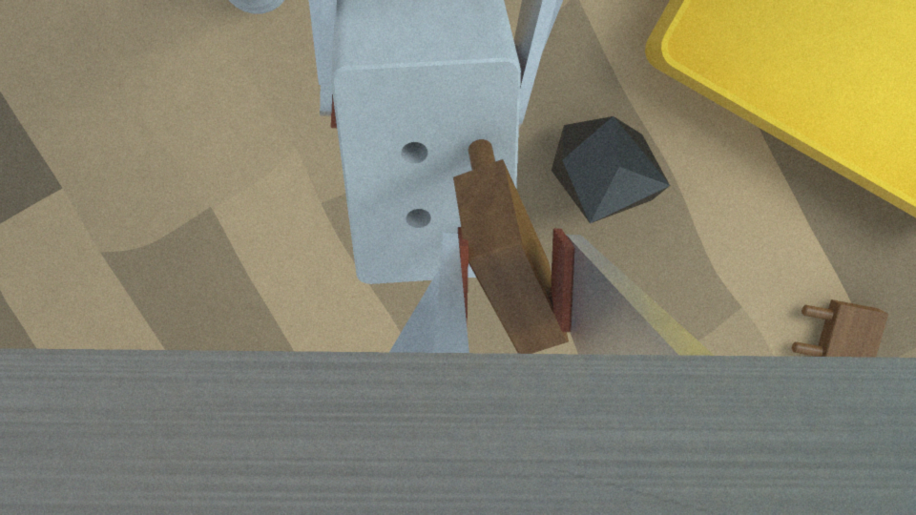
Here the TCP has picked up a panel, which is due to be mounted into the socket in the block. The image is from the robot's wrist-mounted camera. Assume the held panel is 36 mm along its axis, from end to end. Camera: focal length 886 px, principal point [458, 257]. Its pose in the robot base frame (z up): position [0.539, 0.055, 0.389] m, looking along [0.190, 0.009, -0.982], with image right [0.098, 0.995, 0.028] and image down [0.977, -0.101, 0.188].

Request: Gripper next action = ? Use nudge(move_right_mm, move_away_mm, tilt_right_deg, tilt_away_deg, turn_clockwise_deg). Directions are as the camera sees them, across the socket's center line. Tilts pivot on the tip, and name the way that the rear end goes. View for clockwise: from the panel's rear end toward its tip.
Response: nudge(-16.5, 0.6, -2, -2, 20)
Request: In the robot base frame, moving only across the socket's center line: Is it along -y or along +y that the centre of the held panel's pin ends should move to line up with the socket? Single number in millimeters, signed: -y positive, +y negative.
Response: 16
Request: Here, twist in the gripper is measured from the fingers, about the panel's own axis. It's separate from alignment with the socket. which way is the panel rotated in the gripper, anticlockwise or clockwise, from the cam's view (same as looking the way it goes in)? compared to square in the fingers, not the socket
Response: anticlockwise
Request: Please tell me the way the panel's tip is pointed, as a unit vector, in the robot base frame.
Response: [-0.57, -0.03, -0.82]
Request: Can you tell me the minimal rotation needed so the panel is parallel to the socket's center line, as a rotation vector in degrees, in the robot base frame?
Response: [1, -2, -1]
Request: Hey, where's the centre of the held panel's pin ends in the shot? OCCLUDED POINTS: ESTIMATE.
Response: [493, 177]
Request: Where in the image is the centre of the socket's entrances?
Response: [416, 186]
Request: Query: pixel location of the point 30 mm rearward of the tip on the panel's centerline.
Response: [515, 280]
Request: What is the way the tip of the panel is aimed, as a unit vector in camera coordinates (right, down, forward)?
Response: [-0.11, -0.70, 0.70]
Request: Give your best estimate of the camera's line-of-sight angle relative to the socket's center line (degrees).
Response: 38 deg
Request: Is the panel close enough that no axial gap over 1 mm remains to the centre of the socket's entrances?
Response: yes
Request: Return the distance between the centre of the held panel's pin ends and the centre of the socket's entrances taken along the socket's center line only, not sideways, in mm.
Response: 1 mm
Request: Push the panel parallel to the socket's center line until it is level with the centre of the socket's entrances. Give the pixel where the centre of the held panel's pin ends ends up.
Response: [493, 175]
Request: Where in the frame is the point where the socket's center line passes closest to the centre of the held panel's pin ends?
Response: [416, 188]
